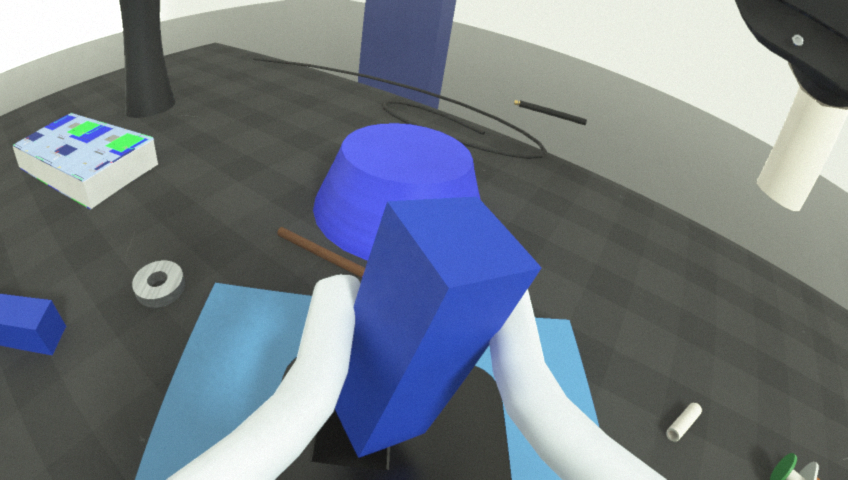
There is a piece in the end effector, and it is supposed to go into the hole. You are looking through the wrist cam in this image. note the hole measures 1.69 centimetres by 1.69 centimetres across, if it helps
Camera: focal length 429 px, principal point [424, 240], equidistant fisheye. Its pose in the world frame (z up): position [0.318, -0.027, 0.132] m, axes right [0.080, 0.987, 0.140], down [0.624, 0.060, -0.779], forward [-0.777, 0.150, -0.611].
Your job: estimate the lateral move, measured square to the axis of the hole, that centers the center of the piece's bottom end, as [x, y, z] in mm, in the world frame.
[-0.7, -4.9, 0.0]
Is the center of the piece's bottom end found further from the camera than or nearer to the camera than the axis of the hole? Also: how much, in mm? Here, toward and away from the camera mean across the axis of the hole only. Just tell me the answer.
nearer, 0.4 mm
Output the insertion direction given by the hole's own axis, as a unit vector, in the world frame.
[0.00, 0.00, -1.00]
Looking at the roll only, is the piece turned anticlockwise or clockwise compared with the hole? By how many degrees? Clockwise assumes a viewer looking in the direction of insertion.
anticlockwise, 30°
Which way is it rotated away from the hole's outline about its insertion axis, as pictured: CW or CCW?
CCW
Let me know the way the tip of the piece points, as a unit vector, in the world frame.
[-0.01, -0.18, -0.98]
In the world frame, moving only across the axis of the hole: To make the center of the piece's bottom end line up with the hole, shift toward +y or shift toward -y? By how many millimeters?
-y, 4.9 mm
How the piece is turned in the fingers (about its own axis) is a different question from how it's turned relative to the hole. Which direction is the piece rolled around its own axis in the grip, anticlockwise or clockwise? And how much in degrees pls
anticlockwise, 30°
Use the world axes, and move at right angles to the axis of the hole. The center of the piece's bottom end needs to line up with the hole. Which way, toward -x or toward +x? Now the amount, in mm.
-x, 0.7 mm
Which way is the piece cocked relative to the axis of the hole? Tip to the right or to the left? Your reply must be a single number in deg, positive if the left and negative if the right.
10
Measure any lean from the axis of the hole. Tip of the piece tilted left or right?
Left
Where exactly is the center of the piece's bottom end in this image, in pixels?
[375, 413]
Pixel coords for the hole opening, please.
[352, 432]
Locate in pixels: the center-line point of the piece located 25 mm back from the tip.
[409, 347]
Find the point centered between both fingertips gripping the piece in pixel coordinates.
[421, 285]
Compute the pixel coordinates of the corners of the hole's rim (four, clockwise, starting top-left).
[321, 397], [390, 405], [386, 468], [311, 459]
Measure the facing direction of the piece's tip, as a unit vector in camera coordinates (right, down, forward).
[-0.31, 0.75, 0.58]
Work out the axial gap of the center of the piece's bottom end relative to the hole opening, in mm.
10.9 mm
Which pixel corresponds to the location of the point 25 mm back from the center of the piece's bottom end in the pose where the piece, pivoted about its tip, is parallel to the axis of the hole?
[384, 343]
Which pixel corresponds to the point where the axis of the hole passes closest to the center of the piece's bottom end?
[352, 410]
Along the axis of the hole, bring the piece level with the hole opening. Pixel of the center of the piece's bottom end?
[373, 435]
